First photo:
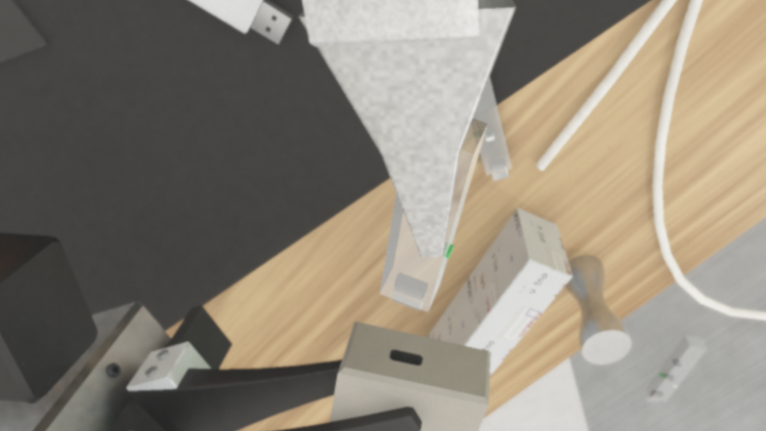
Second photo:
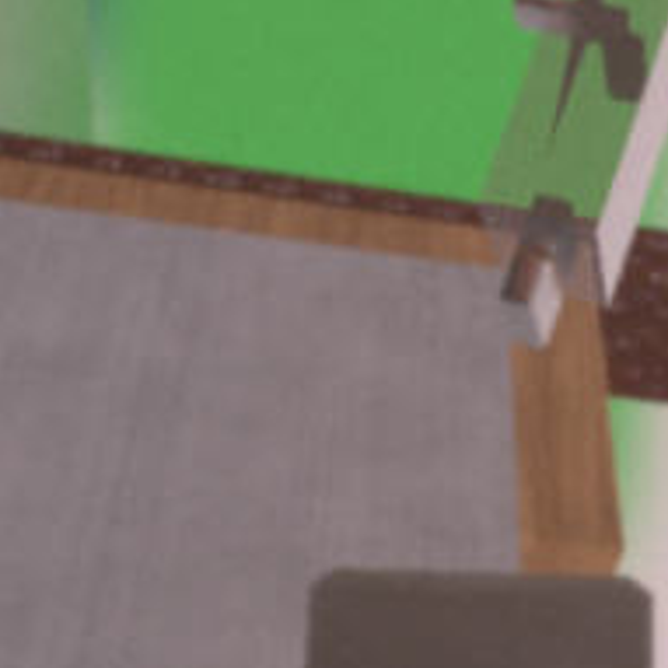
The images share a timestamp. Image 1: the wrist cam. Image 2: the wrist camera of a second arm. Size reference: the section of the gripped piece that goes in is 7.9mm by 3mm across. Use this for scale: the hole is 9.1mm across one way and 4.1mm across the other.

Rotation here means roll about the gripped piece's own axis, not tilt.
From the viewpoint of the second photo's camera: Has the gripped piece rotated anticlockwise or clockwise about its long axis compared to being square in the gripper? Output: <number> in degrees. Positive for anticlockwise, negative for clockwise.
14
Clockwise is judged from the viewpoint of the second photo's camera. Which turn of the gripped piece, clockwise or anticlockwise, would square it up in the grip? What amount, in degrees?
Clockwise, 14°
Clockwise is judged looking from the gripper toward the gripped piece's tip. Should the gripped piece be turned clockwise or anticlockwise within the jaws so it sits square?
Anticlockwise
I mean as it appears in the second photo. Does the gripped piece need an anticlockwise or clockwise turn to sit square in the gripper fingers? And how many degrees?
Clockwise, 14°
